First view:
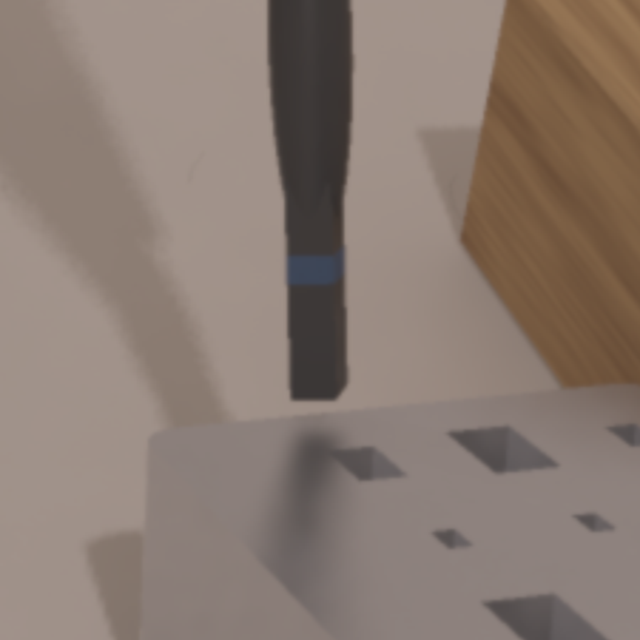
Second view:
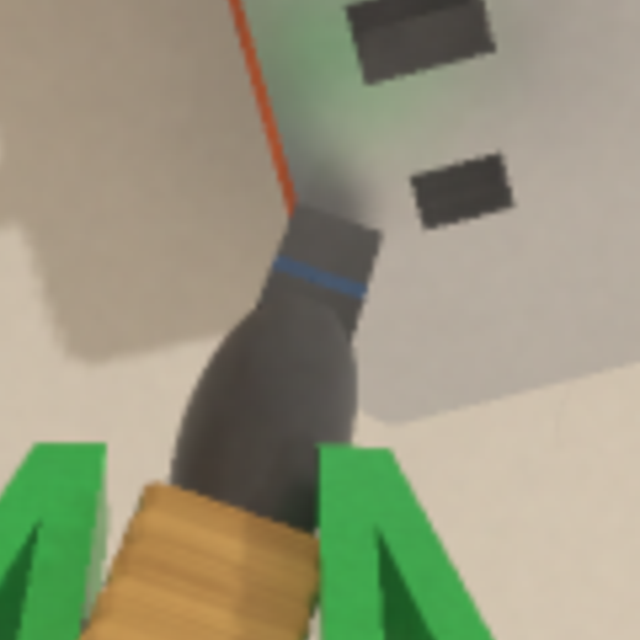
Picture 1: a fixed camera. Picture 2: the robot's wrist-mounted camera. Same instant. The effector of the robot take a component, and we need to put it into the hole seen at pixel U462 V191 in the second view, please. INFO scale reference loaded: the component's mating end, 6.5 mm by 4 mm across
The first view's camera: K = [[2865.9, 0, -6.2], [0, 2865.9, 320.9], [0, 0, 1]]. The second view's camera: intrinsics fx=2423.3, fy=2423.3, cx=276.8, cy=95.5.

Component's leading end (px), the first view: (319, 393)
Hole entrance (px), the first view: (367, 463)
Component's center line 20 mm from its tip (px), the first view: (313, 159)
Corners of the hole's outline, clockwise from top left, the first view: (326, 450), (373, 446), (408, 476), (360, 481)
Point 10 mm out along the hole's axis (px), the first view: (374, 349)
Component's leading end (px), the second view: (331, 240)
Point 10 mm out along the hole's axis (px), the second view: (478, 236)
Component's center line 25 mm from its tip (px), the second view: (280, 394)
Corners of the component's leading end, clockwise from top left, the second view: (296, 200), (384, 231), (366, 280), (279, 250)
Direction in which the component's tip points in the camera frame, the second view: [0.15, -0.31, 0.94]
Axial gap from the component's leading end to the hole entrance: 2.6 mm
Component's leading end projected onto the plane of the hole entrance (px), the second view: (330, 229)
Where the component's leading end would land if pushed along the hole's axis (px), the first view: (317, 421)
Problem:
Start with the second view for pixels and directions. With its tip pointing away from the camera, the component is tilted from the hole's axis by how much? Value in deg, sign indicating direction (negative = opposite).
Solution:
-1
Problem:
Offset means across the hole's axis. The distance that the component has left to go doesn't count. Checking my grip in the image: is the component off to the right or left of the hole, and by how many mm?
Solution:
Left, 9.8 mm
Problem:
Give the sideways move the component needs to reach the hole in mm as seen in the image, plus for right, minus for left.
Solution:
+9.8 mm
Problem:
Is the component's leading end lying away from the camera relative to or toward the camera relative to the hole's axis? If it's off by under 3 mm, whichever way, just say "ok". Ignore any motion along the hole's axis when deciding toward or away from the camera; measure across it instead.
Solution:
ok
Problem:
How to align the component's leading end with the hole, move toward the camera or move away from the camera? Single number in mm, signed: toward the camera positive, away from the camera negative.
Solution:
0.3
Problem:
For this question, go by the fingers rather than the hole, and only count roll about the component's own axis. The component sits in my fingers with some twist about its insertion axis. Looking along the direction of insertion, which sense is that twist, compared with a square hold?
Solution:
Clockwise
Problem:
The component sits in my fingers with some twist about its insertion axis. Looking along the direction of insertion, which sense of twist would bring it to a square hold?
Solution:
Counterclockwise
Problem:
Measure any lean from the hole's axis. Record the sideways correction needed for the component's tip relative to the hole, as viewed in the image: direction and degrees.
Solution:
Left, 11°
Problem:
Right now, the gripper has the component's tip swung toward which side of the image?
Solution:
Right
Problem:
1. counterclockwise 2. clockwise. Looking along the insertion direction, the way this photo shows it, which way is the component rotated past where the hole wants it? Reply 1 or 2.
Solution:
2
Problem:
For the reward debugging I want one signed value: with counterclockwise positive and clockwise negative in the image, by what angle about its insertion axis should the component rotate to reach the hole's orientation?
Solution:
33°
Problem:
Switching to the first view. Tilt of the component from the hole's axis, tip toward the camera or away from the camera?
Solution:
Toward
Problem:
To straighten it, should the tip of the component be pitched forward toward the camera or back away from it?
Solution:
The tip should be pitched back away from the camera.
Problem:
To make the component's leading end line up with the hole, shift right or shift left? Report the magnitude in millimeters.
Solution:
4.3 mm right
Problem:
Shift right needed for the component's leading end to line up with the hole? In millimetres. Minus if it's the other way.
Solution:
4.3
